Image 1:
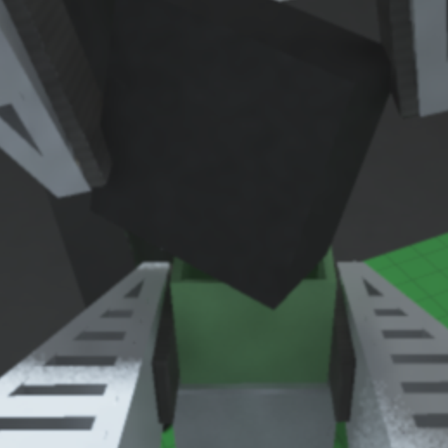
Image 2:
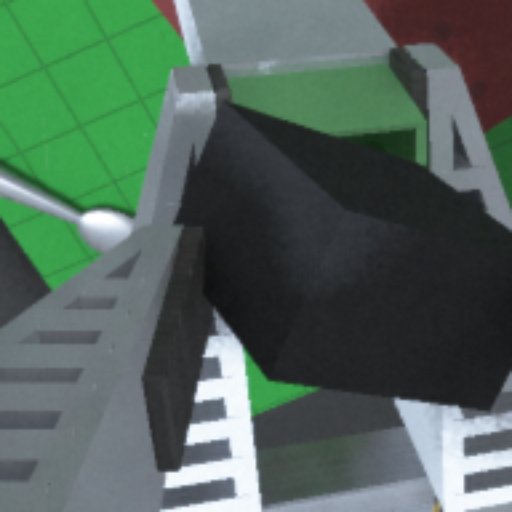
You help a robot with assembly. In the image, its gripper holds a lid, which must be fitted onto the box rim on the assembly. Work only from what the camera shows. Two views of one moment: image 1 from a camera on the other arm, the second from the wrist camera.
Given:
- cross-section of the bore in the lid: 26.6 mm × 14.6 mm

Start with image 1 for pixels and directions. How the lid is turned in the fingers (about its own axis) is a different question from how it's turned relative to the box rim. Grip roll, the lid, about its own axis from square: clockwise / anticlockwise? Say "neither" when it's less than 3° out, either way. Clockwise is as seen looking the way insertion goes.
clockwise
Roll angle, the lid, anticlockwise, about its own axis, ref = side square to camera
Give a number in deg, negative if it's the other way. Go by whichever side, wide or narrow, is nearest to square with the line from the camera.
-23
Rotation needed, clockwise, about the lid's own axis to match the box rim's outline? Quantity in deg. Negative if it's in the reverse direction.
-29
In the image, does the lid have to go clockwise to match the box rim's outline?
No.
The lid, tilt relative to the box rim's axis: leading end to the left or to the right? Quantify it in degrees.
left, 15°
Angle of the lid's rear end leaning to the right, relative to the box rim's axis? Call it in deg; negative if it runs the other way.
15
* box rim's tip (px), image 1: [253, 257]
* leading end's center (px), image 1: [212, 234]
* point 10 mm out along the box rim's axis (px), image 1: [253, 201]
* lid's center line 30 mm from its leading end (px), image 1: [264, 35]
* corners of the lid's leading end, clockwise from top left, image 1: [89, 211], [163, 171], [326, 255], [273, 312]
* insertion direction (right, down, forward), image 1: [0.00, 0.77, 0.64]
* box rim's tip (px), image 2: [337, 175]
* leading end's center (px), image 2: [298, 200]
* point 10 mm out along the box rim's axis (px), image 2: [353, 210]
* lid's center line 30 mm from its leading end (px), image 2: [415, 312]
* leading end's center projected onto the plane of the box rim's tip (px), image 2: [292, 184]
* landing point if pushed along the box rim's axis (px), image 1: [214, 259]
